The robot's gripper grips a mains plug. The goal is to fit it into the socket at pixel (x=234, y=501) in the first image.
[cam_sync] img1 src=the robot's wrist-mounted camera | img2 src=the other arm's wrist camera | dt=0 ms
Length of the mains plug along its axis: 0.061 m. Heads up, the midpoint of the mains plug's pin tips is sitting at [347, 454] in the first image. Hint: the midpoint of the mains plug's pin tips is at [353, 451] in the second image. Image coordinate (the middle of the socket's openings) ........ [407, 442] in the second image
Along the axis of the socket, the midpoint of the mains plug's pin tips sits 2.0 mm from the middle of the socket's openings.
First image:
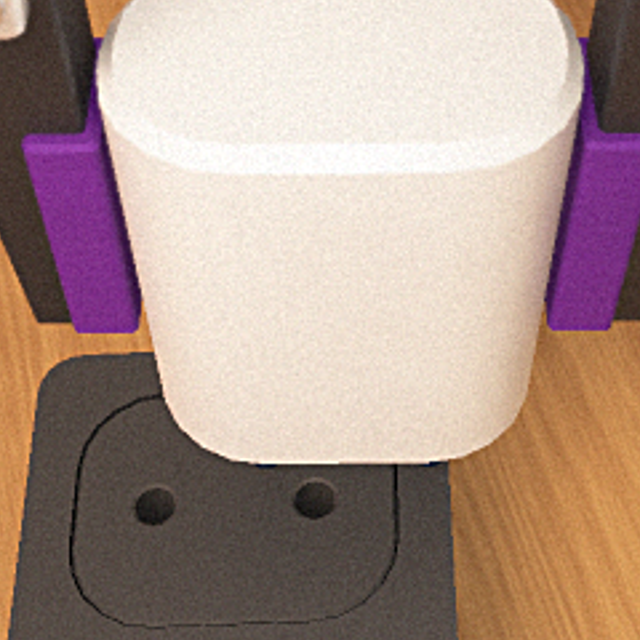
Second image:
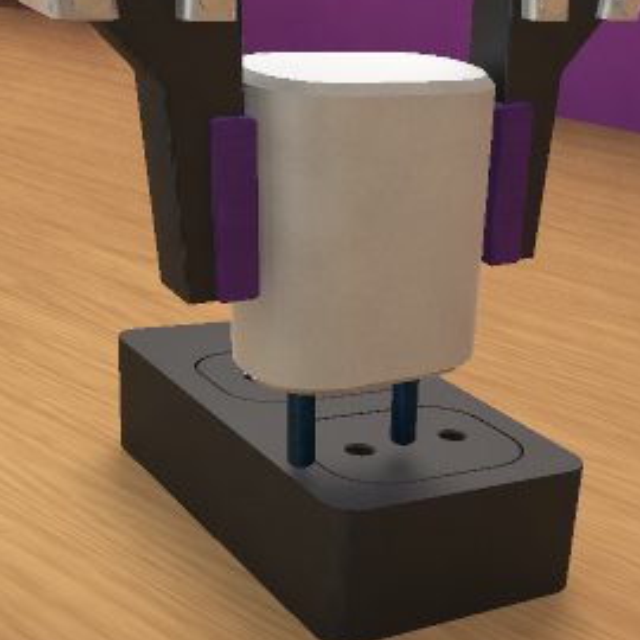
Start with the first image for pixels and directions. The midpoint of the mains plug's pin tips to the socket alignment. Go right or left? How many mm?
left, 14.2 mm
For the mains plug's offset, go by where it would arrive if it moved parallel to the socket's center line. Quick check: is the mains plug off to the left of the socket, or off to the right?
It's off to the right.
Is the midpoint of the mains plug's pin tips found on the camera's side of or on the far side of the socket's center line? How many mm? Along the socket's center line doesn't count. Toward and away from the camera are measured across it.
far side, 1.7 mm
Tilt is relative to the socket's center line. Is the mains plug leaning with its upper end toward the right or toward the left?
Its upper end is leaning toward the right.
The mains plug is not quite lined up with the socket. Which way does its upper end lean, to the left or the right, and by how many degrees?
To the right, 4.1°
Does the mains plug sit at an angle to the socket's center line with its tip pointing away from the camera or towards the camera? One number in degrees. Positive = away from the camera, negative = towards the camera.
-2.5
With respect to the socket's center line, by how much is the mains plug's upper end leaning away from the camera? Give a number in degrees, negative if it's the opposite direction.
+2.5
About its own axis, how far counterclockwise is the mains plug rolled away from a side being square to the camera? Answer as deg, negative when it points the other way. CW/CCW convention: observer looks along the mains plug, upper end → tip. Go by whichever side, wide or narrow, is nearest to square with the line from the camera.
-0.4
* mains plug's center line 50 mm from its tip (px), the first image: [342, 145]
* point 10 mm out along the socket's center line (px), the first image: [221, 461]
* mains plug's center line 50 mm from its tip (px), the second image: [362, 144]
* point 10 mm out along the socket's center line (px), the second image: [411, 387]
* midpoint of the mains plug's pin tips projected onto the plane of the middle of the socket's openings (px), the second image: [352, 462]
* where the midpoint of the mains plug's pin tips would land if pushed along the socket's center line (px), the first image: [348, 461]
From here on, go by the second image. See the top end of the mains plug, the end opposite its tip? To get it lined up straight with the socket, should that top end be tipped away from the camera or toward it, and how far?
Away from the camera, 4.7 degrees.
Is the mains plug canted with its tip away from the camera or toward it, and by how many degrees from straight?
Tip away from the camera, 4.7°
